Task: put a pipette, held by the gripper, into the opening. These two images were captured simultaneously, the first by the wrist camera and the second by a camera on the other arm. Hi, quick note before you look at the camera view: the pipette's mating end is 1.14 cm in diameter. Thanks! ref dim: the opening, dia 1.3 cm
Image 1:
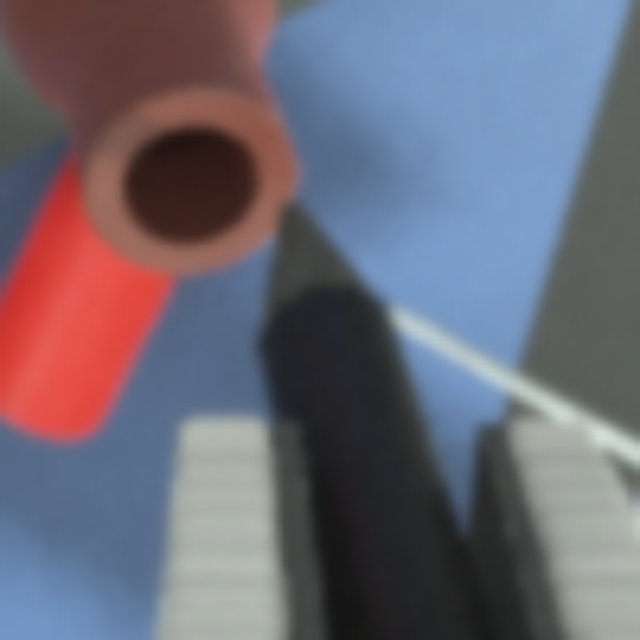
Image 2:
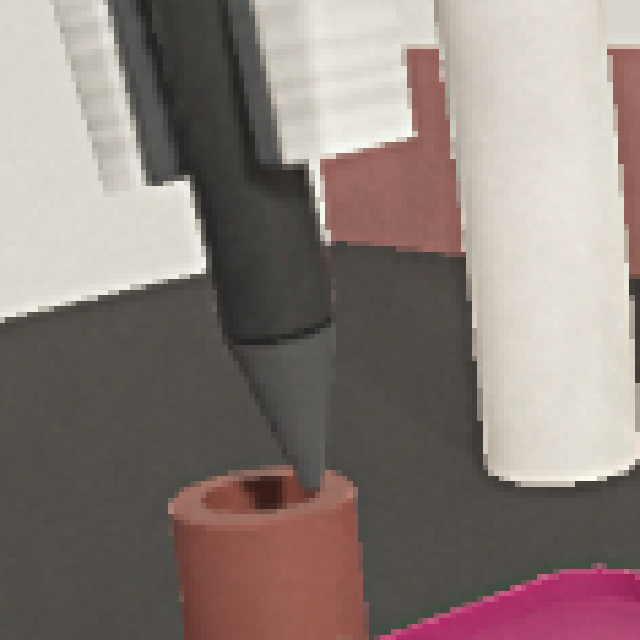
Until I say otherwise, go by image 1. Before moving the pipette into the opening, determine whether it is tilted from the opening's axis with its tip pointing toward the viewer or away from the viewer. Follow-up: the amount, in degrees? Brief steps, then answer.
If it were straight, the pipette would be seen about 35° from end-on
It's seen about 40° from end-on
Its rear end leans 40 - 35 = 5° away from the viewer, so its tip points toward the viewer
So: 5 degrees toward
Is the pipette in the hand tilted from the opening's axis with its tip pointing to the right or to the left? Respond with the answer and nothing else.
right
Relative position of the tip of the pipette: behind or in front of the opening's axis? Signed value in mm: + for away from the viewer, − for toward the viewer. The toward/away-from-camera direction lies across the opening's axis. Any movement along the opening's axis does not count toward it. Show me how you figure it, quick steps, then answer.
Image 1: tip at [291, 210], opening at [190, 186]
Image 2: tip at [312, 485], opening at [260, 493]
Let g be the gap along the axis, d the offset away from image 1's camera, and s the offset to the right in image 1
s ≈ 8.0 mm
In image 1 it looks 4.6 mm out along the axis: 0.54 g + 0.84 d - 0.04 s = 4.6
In image 2 it looks 0.3 mm out along the axis: 0.96 g - 0.26 d - 0.13 s = 0.3
Solving: g = 2.5 mm, d = 4.2 mm
So: +4.2
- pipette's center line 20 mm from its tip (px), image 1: [333, 363]
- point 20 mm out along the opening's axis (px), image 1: [227, 315]
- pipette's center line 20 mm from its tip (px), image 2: [274, 297]
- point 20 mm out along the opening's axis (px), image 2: [239, 308]
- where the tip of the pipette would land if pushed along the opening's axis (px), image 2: [314, 508]
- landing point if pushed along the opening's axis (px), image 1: [286, 195]
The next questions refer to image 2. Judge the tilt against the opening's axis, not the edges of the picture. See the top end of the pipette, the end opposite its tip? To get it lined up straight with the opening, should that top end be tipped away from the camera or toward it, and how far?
Away from the camera, 3 degrees.
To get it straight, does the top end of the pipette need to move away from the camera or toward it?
Away
